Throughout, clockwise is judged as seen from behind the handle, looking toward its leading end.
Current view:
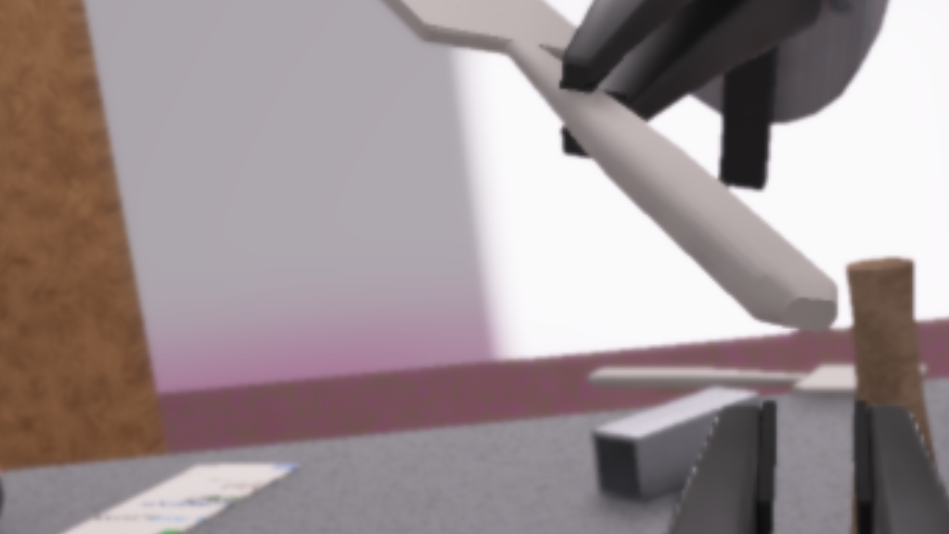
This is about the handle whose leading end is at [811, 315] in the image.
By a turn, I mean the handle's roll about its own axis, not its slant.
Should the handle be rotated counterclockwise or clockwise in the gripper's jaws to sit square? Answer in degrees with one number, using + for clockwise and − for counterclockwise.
+16

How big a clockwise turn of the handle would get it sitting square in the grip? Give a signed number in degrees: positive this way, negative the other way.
+16
